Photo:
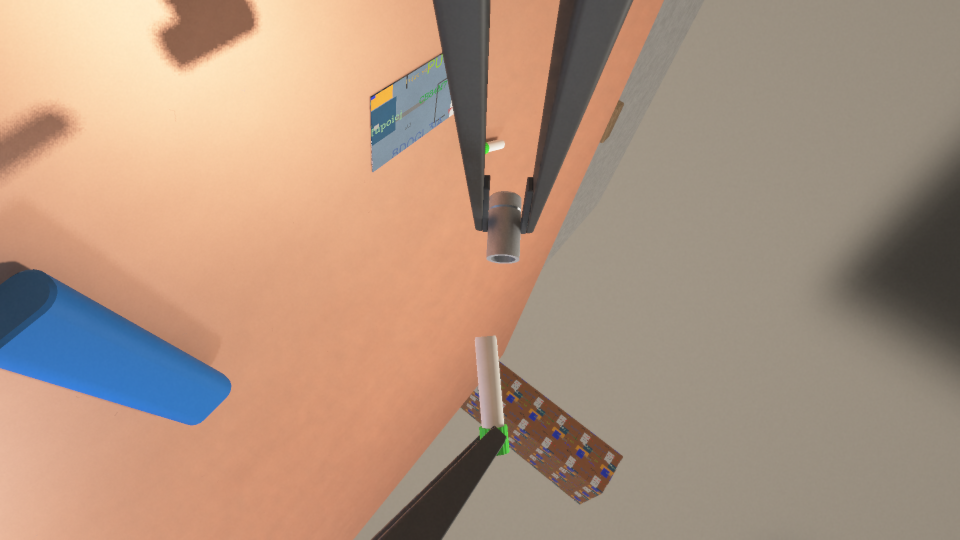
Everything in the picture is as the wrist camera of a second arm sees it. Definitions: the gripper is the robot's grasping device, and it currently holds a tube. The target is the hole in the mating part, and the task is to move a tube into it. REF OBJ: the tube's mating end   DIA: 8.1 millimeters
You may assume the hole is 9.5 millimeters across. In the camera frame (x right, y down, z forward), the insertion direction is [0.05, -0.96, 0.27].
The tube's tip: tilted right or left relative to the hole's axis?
left
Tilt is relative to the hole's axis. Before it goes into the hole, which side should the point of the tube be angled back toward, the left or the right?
It should be angled back toward the right.
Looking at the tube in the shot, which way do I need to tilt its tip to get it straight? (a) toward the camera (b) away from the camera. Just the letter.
b
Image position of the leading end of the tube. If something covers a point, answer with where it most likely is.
[485, 336]
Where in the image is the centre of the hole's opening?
[502, 259]
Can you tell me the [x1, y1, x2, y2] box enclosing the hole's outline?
[490, 255, 515, 262]
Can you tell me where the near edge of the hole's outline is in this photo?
[503, 255]
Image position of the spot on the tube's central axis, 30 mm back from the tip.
[492, 420]
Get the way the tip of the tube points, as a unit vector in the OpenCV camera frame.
[-0.08, -0.99, 0.15]
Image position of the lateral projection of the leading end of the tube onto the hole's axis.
[499, 337]
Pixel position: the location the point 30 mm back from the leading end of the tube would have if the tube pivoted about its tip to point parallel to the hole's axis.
[481, 421]
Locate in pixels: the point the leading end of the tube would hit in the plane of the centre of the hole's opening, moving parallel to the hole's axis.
[489, 258]
